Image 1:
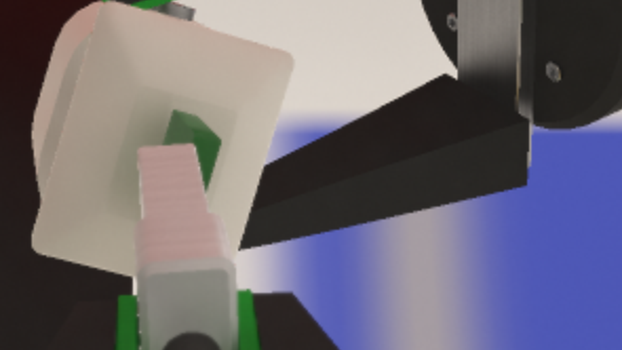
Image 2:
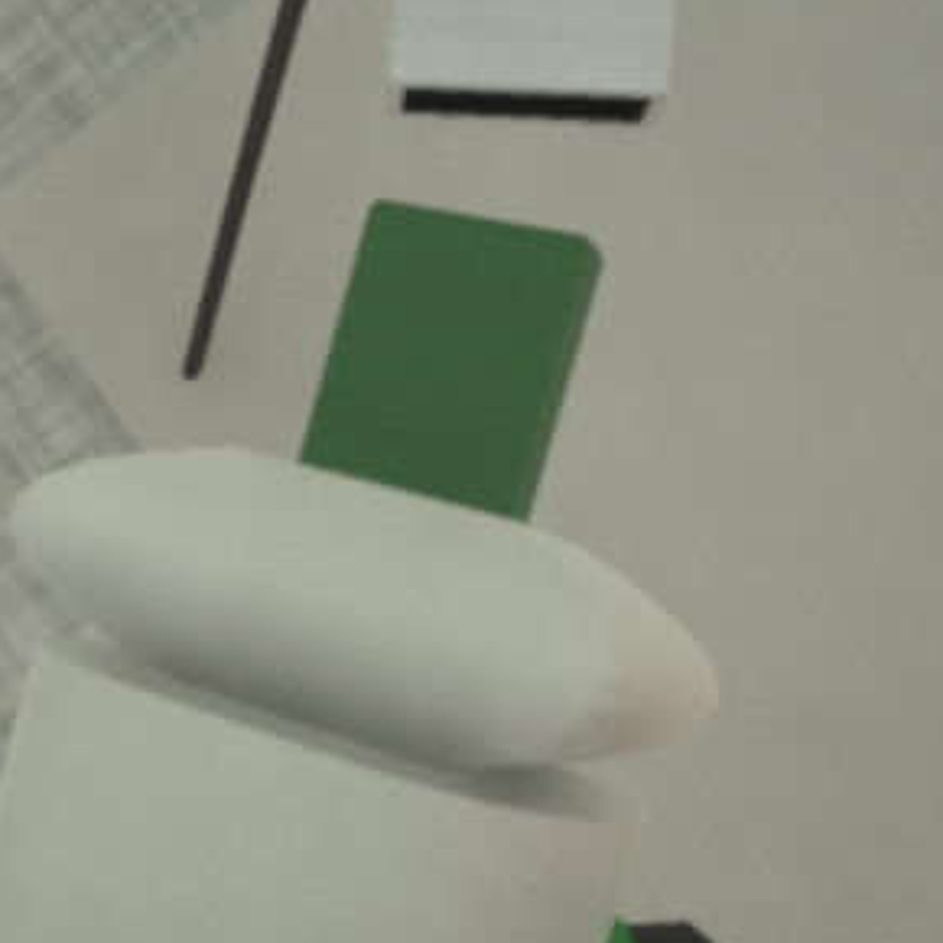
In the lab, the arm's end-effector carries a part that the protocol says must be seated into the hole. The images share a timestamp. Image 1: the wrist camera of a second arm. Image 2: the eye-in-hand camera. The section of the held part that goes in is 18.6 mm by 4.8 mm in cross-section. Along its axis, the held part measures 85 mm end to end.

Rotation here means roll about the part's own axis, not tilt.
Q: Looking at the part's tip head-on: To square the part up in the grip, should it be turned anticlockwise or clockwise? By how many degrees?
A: anticlockwise, 27 degrees
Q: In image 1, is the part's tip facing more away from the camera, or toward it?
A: toward
